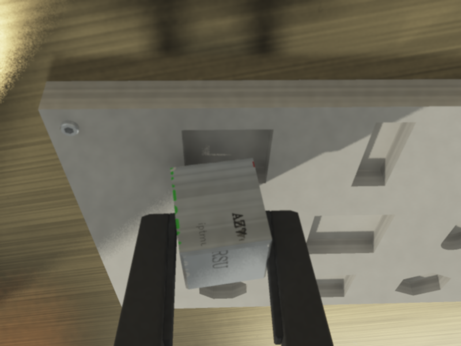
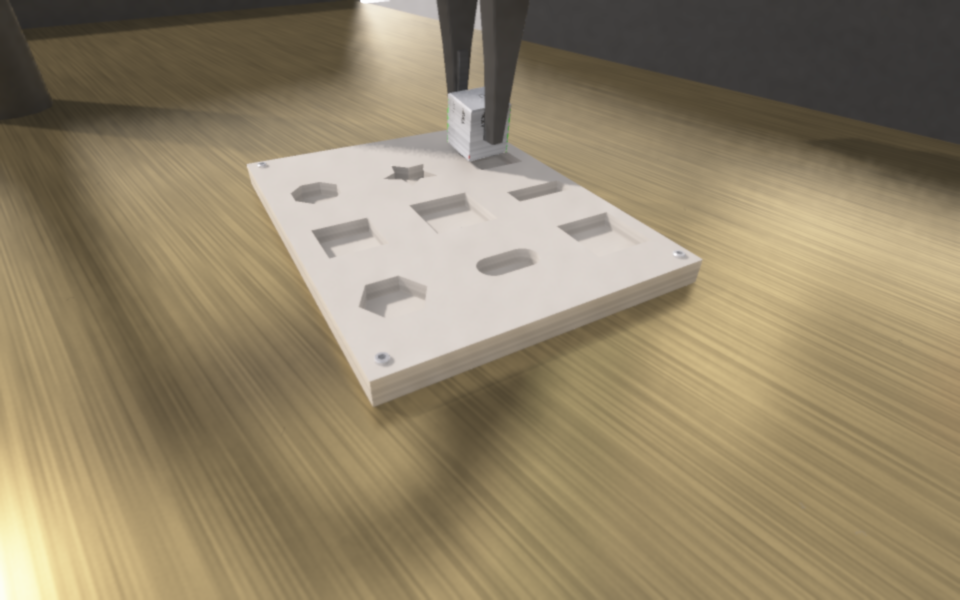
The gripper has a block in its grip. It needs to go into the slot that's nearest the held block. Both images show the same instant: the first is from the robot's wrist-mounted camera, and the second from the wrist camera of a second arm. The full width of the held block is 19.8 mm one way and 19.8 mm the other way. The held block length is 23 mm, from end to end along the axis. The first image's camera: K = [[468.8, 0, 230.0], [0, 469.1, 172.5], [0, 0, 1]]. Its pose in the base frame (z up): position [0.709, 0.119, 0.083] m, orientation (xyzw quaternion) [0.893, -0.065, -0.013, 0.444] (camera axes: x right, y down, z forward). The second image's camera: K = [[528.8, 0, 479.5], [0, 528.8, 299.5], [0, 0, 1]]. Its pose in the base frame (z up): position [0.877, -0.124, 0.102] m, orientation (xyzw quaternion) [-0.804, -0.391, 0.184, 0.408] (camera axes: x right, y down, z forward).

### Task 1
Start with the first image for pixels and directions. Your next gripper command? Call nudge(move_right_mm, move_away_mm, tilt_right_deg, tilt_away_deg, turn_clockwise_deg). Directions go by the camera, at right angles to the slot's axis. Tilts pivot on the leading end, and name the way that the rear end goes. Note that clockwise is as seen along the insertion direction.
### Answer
nudge(3.8, -4.9, -7, -2, 1)
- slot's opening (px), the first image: [226, 158]
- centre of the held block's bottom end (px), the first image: [212, 183]
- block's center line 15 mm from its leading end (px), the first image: [221, 236]
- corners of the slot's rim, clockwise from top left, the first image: [181, 130], [273, 129], [265, 183], [186, 184]
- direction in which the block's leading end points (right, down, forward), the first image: [-0.16, -0.81, 0.57]
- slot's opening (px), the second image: [490, 157]
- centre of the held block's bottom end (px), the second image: [476, 147]
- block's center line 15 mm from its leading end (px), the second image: [478, 116]
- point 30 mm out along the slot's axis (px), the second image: [492, 89]
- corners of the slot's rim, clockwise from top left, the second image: [458, 153], [497, 145], [522, 161], [481, 170]
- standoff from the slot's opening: 4 mm
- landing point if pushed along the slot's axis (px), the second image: [476, 156]
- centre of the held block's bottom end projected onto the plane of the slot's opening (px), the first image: [212, 171]
